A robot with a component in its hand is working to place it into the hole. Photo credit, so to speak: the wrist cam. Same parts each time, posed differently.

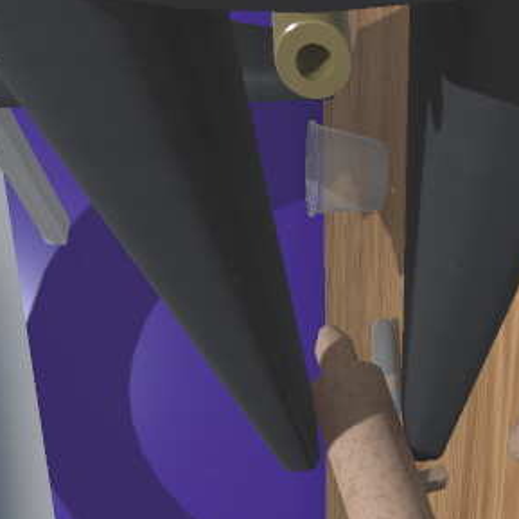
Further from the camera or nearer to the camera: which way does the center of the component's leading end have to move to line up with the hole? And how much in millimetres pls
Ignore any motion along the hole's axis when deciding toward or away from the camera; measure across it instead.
1 mm further
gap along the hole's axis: 63 mm

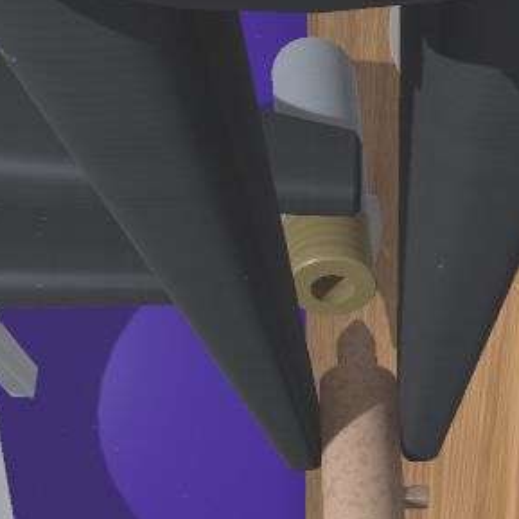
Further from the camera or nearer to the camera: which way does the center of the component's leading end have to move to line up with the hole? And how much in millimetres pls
1 mm nearer
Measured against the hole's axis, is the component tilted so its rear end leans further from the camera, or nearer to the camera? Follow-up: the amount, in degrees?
0 degrees
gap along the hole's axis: 7 mm

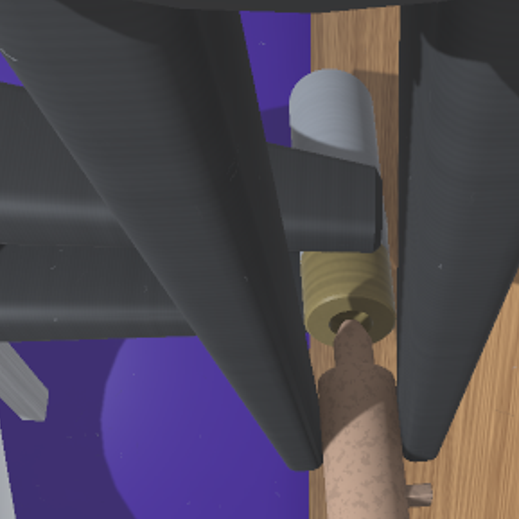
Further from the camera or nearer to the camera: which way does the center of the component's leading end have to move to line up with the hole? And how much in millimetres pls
0 mm
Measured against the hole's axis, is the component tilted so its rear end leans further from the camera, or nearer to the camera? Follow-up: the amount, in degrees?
0 degrees
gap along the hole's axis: 0 mm

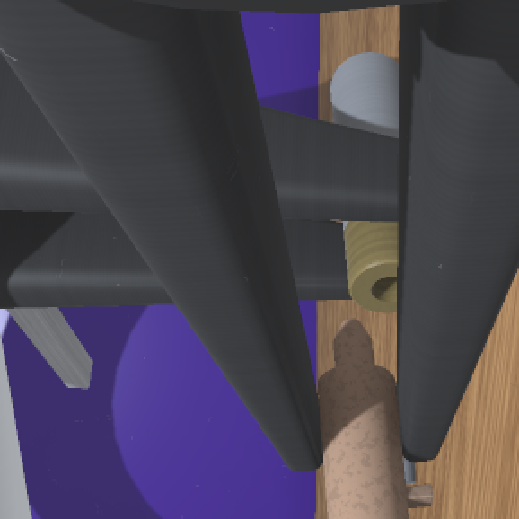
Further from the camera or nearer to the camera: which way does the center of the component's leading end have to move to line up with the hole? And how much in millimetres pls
7 mm further
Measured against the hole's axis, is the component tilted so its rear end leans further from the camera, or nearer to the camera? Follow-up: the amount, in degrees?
0 degrees
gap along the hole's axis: 11 mm

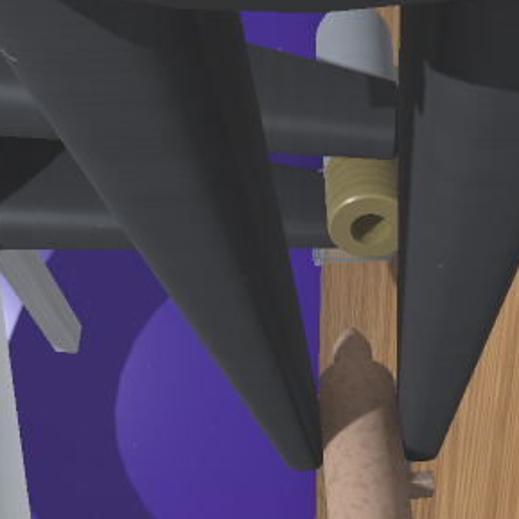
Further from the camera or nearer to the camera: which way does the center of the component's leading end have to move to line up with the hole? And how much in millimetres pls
1 mm further
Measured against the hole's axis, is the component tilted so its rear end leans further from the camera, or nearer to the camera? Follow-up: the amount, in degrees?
9 degrees nearer
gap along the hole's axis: 22 mm

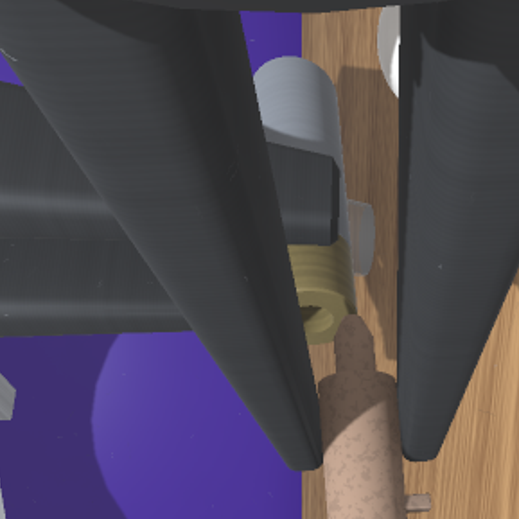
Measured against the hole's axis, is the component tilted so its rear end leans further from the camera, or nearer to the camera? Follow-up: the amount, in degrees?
11 degrees further
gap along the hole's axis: 0 mm

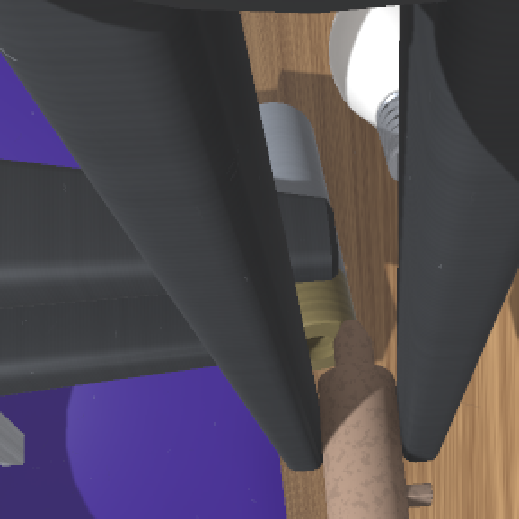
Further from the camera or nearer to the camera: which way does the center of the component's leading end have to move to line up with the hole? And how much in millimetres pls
6 mm further
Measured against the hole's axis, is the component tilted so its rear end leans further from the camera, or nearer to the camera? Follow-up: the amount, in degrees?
1 degree nearer
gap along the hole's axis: 0 mm

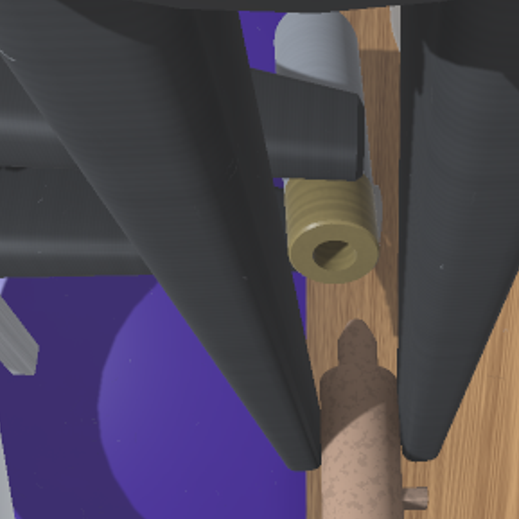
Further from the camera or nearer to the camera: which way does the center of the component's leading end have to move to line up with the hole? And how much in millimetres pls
2 mm nearer
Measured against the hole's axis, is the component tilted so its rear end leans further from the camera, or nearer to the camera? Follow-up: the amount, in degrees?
0 degrees
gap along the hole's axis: 12 mm
